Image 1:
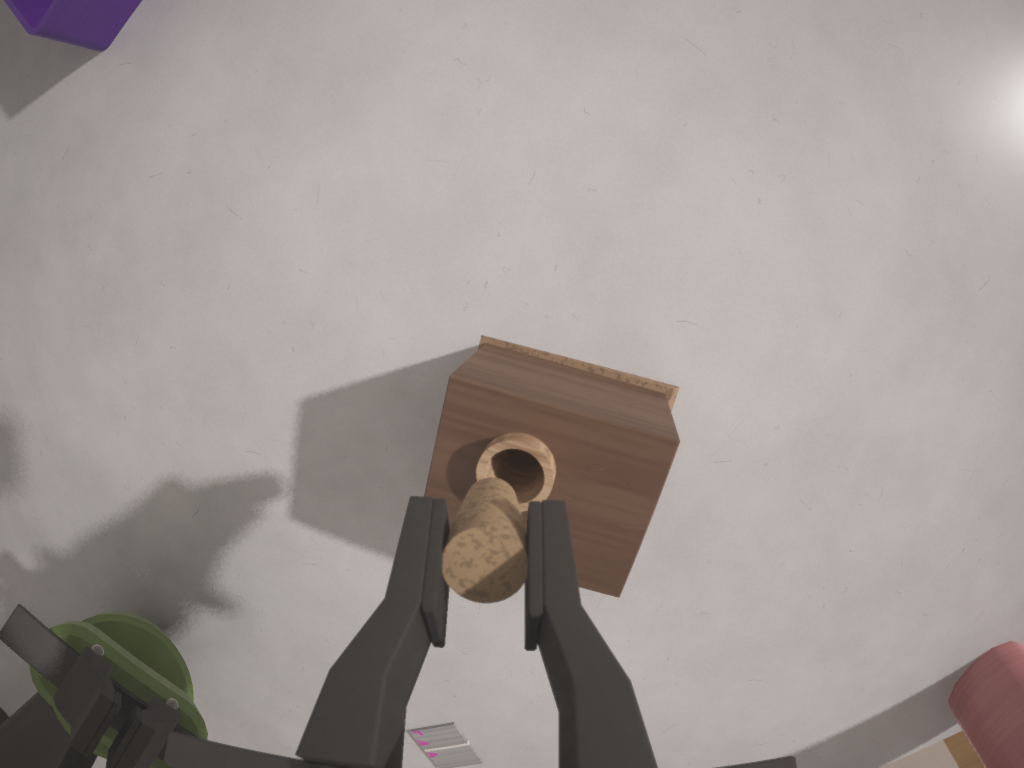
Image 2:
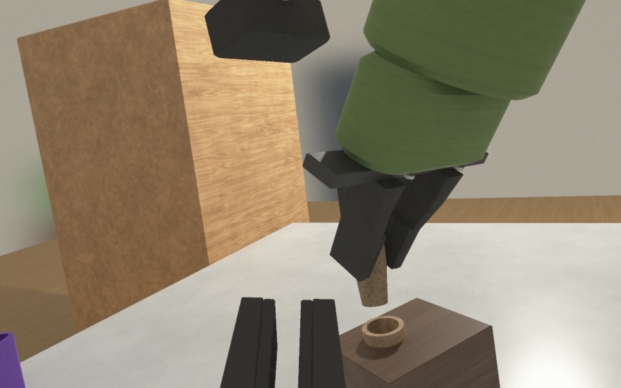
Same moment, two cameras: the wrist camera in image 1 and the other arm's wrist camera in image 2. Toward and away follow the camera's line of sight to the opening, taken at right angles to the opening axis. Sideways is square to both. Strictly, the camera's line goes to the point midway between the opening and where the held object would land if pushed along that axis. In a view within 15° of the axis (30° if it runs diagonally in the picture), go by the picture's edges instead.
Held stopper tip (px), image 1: [491, 501]
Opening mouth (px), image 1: [514, 476]
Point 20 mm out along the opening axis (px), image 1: [499, 513]
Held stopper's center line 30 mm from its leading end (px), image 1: [485, 560]
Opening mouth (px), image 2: [382, 325]
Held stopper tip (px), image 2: [375, 303]
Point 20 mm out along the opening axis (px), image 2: [375, 285]
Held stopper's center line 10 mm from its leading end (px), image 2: [372, 281]
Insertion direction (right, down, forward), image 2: [0.19, 0.96, 0.21]
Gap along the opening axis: 13 mm
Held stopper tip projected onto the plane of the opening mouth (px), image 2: [379, 329]
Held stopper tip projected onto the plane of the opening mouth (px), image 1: [501, 478]
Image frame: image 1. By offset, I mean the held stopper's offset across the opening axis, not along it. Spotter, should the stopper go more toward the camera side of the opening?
Yes
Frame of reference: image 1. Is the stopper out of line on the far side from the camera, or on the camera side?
On the far side from the camera, 2 mm.
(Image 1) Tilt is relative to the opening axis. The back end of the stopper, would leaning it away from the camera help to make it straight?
Yes
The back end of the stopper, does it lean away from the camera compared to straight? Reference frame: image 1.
No
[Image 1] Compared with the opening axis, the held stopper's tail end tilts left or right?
Right
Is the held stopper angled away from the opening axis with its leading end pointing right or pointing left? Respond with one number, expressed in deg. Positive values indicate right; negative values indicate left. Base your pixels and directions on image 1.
-7
